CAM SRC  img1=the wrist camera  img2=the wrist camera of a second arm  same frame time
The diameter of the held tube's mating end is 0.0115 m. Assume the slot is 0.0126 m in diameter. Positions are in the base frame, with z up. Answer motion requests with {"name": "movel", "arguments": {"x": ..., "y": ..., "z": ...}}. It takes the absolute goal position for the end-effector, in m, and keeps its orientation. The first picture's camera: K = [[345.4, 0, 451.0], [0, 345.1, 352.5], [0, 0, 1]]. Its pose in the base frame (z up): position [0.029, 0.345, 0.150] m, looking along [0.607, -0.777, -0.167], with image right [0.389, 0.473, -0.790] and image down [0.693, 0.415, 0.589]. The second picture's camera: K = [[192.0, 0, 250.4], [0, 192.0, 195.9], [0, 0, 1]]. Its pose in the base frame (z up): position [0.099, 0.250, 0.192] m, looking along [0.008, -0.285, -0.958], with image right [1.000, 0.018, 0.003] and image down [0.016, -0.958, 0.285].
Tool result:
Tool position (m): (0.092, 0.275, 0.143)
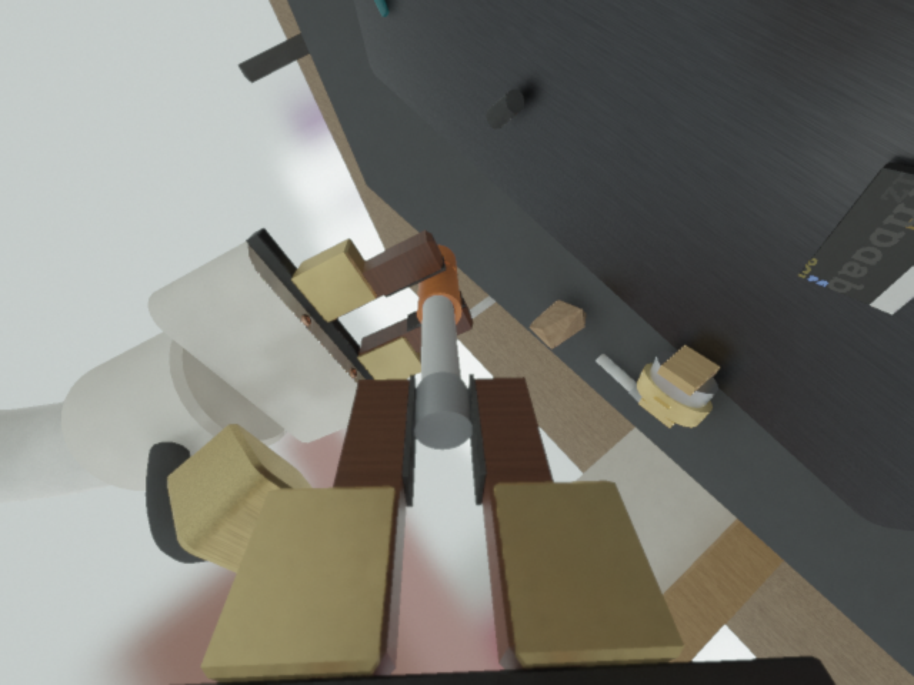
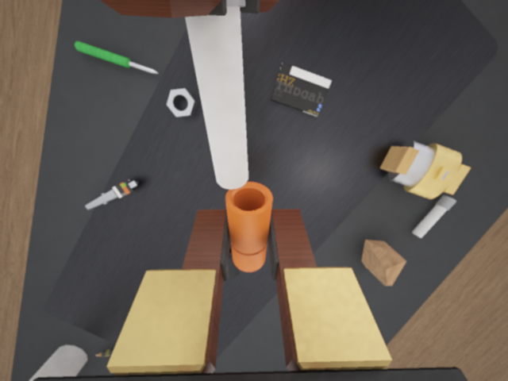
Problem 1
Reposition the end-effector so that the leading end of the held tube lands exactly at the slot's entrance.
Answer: {"name": "movel", "arguments": {"x": 0.098, "y": 0.268, "z": 0.142}}
